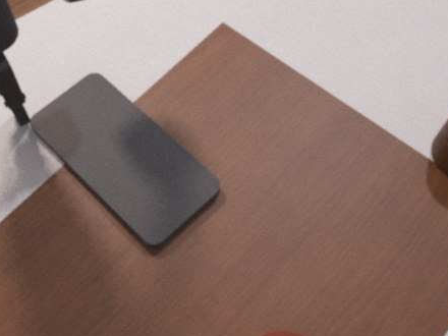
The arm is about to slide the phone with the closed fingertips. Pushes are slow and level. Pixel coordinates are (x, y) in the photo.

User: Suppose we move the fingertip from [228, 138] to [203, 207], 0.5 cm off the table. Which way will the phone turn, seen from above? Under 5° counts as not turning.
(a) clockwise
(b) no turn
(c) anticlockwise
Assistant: a
